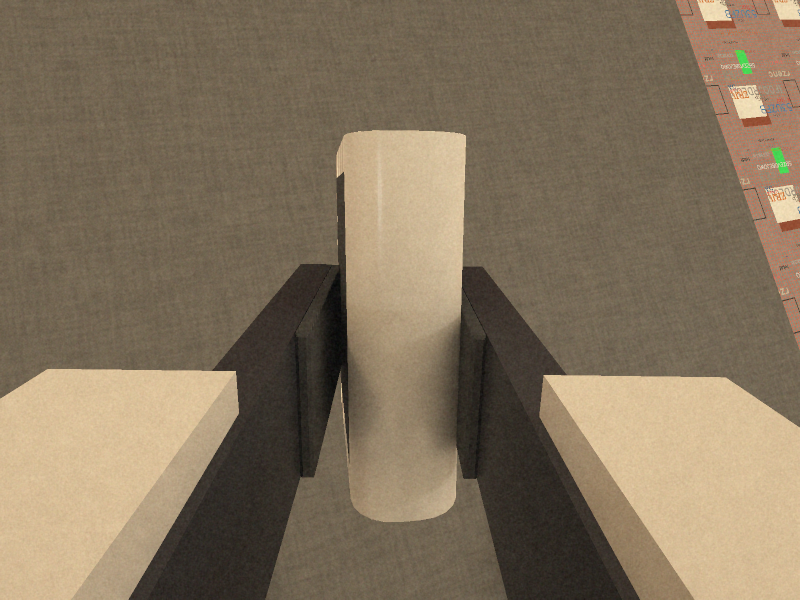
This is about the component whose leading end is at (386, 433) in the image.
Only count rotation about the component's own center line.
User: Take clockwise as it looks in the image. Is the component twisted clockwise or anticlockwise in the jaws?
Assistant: anticlockwise
